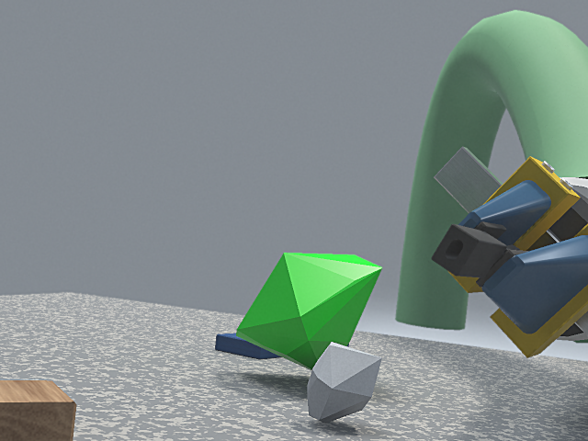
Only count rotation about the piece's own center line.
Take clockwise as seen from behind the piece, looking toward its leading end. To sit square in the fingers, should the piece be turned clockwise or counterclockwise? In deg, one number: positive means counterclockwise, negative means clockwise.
14

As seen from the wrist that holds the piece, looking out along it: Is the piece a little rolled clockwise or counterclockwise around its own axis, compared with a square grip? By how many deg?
14° clockwise

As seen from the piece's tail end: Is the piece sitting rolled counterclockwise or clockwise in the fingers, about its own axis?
clockwise
